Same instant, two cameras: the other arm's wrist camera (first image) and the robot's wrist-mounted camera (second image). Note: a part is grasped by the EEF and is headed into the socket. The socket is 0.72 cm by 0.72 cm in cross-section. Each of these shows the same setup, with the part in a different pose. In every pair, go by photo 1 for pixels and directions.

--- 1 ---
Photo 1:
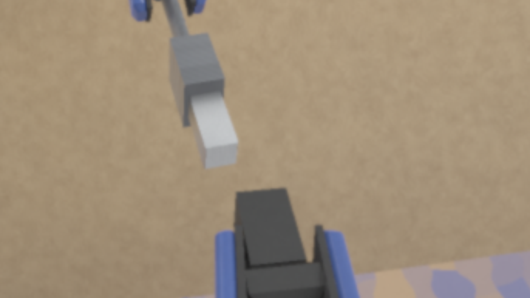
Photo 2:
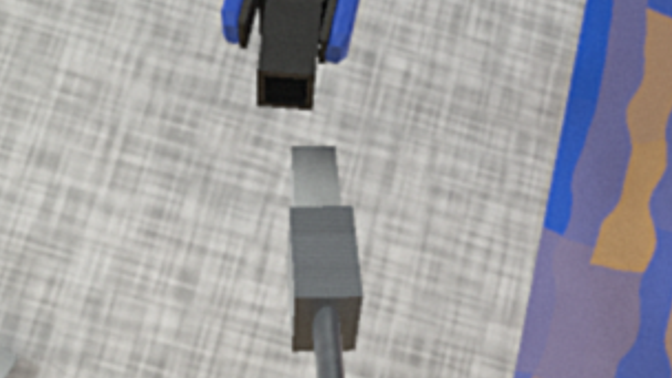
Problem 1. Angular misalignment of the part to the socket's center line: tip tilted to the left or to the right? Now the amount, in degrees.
Right, 6 degrees
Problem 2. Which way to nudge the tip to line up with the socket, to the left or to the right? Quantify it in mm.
Right, 5.3 mm
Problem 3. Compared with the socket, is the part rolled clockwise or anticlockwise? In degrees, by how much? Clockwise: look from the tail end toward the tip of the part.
0 degrees
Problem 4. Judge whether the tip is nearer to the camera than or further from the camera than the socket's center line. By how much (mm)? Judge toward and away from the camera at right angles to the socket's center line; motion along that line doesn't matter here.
Nearer, 1.3 mm
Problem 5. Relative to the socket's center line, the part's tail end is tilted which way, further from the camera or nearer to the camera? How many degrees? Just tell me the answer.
Nearer, 8 degrees
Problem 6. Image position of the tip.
x=221, y=156

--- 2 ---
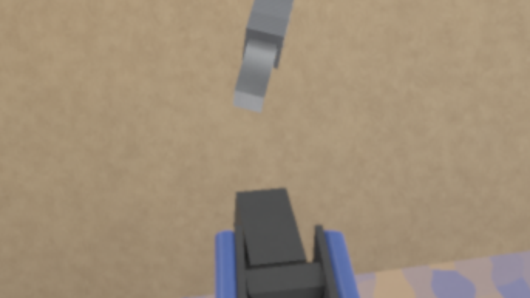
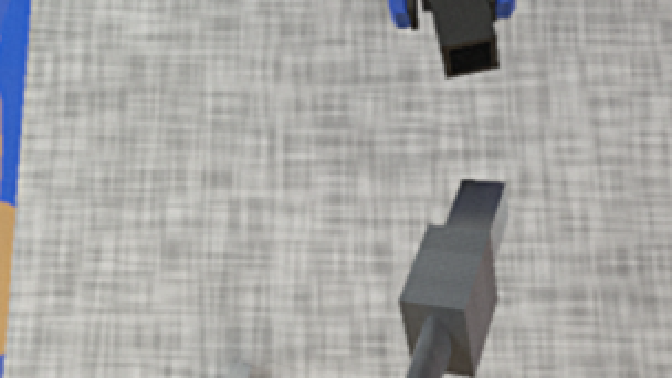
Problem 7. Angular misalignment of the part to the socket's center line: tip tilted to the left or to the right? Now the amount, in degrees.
Left, 26 degrees
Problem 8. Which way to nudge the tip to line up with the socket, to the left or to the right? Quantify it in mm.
Left, 3.0 mm
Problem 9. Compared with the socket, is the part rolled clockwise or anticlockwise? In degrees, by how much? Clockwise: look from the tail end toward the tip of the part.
Anticlockwise, 2 degrees
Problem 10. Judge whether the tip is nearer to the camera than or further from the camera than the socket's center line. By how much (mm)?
Nearer, 0.6 mm
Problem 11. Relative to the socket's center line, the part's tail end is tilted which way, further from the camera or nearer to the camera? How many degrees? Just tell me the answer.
Nearer, 15 degrees
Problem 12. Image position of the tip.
x=248, y=102
